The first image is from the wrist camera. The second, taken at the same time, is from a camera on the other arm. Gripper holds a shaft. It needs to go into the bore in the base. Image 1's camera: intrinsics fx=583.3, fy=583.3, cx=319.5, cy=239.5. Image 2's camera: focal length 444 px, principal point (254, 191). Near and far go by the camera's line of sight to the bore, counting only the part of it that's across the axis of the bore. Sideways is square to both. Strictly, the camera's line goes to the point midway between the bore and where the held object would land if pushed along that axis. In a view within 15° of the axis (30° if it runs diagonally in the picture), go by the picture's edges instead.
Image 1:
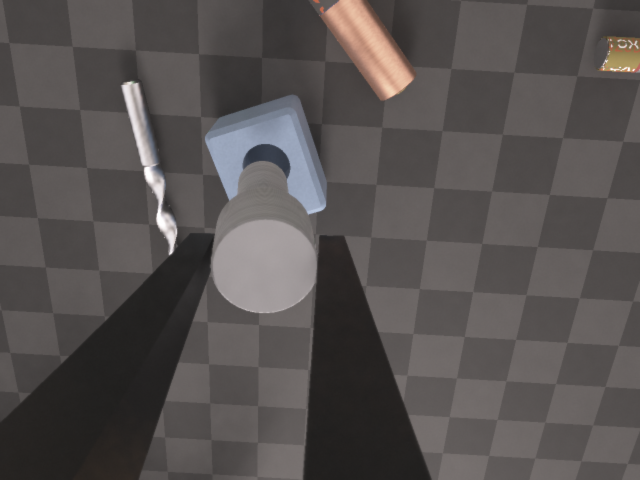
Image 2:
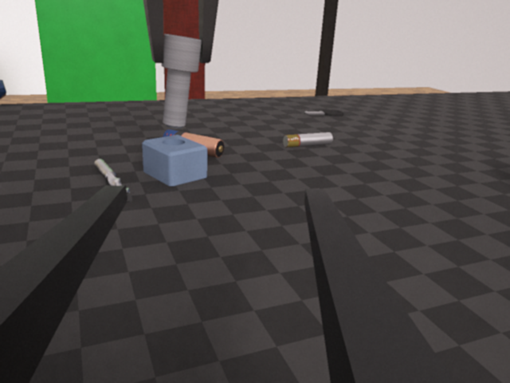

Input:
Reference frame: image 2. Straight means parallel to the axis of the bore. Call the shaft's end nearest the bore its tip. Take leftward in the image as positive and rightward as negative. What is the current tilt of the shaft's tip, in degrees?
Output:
7°
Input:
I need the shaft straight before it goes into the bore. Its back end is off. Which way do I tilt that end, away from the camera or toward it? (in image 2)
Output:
Toward the camera.
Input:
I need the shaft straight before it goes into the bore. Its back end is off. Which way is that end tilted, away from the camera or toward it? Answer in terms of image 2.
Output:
Away from the camera.
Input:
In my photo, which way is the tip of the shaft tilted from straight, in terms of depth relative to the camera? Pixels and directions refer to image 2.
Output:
Toward the camera
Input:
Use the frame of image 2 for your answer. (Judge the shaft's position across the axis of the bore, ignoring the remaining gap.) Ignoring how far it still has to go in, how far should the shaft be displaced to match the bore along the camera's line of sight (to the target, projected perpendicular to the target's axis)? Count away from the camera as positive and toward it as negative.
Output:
+1.3 mm
